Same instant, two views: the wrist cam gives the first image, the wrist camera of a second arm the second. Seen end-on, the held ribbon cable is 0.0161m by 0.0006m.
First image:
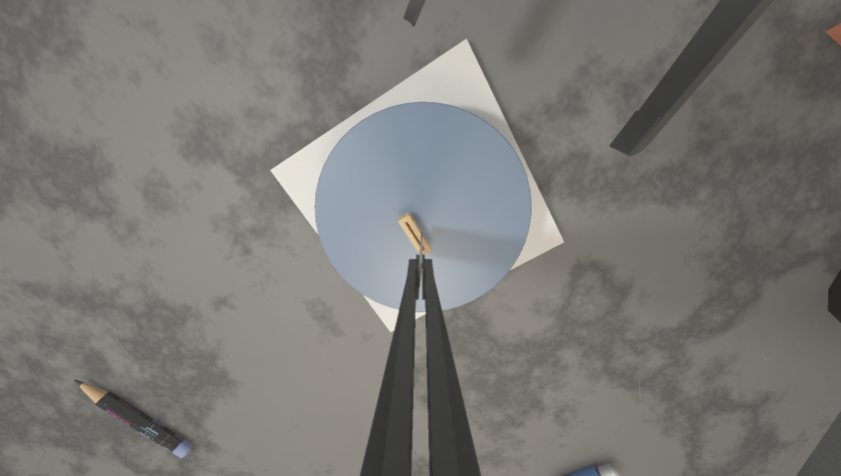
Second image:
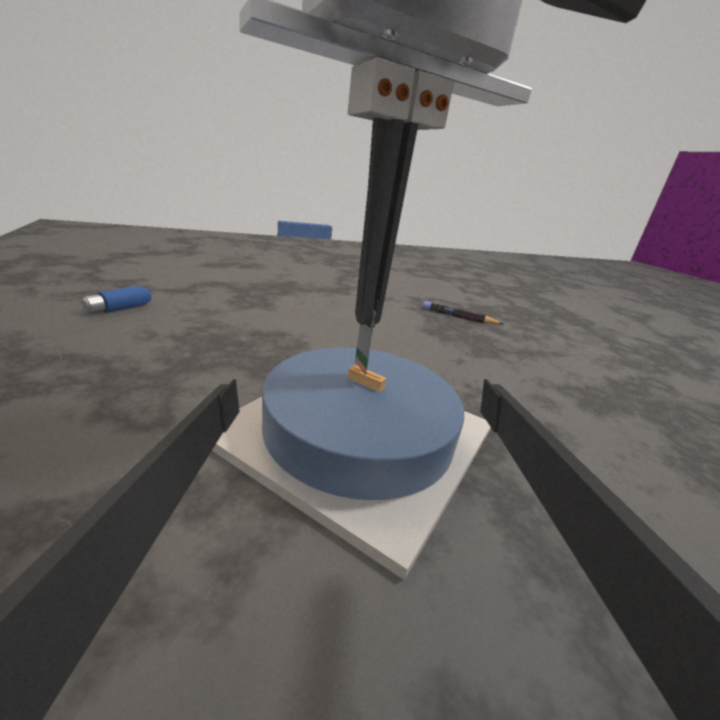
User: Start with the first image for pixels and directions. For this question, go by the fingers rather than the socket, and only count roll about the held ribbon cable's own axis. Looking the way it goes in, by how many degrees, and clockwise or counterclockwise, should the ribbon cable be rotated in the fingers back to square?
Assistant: It should be rotated 4° counterclockwise back to square.
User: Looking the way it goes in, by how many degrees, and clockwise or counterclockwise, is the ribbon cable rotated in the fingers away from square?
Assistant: It's rotated 4° clockwise away from square.
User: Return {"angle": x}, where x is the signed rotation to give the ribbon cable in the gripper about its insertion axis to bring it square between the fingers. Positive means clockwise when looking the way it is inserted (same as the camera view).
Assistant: {"angle": -4}
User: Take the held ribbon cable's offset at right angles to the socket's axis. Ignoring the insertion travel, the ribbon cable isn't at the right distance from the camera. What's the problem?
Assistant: It's too far from the camera.
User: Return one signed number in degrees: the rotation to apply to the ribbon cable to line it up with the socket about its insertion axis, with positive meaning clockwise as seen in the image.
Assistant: -35
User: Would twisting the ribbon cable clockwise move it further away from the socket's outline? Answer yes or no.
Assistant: Yes
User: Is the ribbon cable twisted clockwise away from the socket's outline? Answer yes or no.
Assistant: Yes
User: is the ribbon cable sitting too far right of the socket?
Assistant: yes
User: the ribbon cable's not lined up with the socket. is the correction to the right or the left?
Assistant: to the left
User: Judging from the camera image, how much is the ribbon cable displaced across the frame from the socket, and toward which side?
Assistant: 2.9 mm toward the right
